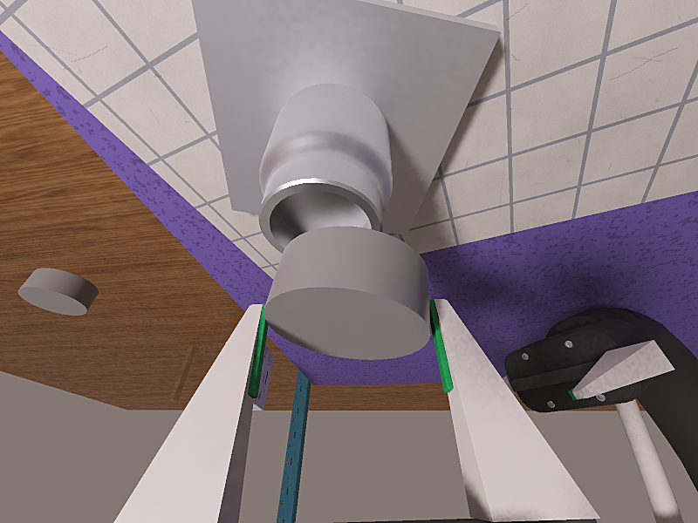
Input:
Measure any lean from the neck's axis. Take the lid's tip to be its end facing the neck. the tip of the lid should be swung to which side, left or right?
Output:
left
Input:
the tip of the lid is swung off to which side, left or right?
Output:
right
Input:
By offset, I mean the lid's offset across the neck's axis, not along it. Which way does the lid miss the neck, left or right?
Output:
right
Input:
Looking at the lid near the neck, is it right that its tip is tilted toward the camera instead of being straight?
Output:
Yes
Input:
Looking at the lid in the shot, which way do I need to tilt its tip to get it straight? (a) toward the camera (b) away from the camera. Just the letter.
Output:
b
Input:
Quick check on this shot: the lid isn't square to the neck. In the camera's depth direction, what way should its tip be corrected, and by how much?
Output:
Away from the camera, 2°
